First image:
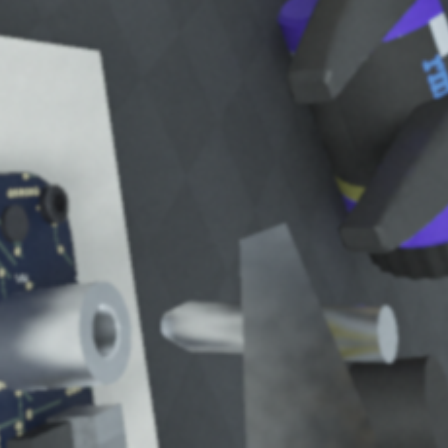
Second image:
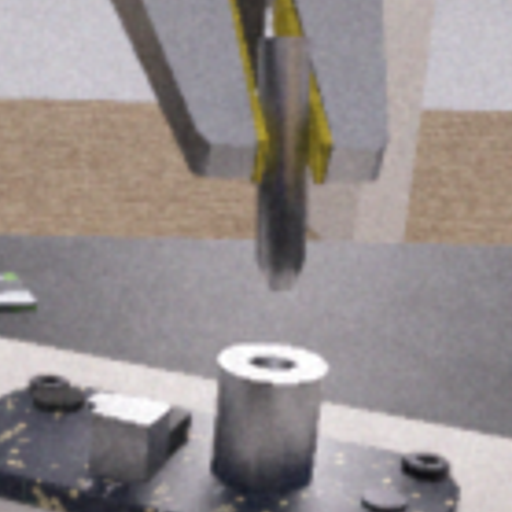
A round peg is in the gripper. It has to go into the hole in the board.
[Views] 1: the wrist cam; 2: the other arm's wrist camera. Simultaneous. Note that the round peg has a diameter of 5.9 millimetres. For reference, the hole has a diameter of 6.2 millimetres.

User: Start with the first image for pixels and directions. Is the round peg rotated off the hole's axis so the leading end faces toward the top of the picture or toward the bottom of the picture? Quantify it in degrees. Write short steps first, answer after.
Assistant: Leading end at (167, 324)
20 mm back along its center line: (310, 330)
If it were straight, that would be at (312, 309)
The difference has a component of 20.9 px toward the bottom of the picture
At about 9.07 px/mm, that's 20.9 / 9.07 = 2.3 mm
Its tail end leans asin(2.3 / 20) = 7° that way, so its leading end points toward the top of the picture
Answer: 7 degrees up

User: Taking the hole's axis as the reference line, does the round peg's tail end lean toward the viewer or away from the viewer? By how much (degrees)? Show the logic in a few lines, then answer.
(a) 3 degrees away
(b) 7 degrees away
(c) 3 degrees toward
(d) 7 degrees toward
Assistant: If it were straight, the round peg would be seen about 61° from end-on
It's seen about 58° from end-on
Its tail end leans 61 - 58 = 3° toward the viewer, so its leading end points away from the viewer
Answer: c

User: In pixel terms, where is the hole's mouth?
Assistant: (106, 331)

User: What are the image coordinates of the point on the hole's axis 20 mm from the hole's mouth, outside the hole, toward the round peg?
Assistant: (240, 317)

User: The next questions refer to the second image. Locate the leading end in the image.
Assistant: (280, 288)

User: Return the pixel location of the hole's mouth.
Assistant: (272, 362)

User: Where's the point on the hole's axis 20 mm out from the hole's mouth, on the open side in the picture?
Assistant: (289, 202)

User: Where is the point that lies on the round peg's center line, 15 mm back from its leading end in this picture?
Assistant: (282, 162)

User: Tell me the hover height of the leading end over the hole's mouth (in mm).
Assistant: 9.5

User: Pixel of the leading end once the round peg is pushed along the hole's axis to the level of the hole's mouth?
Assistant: (272, 362)

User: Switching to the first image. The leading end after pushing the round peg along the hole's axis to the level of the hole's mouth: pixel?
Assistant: (106, 331)
